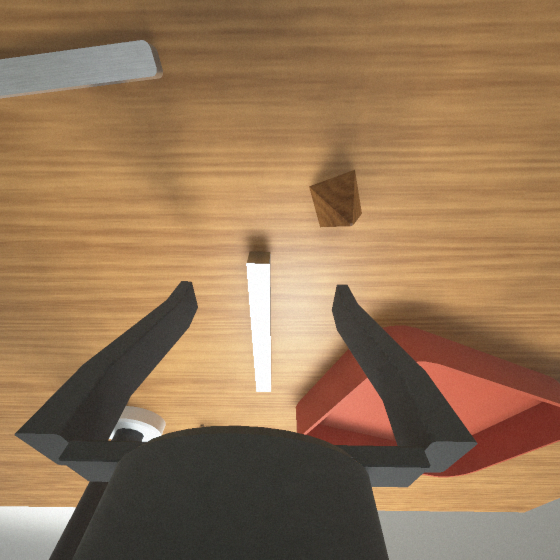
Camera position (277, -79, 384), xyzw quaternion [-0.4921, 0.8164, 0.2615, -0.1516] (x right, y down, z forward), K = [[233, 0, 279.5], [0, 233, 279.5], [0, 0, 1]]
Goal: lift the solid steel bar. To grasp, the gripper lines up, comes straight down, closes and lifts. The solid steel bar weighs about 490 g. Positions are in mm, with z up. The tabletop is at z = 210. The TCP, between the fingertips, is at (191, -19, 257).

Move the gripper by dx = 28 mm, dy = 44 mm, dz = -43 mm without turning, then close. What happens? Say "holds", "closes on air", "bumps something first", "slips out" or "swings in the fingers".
bumps something first

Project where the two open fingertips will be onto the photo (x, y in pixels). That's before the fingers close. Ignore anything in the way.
(148, 259) and (263, 261)

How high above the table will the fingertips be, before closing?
4 mm

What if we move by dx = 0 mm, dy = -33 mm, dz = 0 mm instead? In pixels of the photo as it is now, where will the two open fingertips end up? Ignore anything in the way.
(234, 277) and (381, 280)

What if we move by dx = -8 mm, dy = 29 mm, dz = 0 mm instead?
(171, 316) and (300, 319)
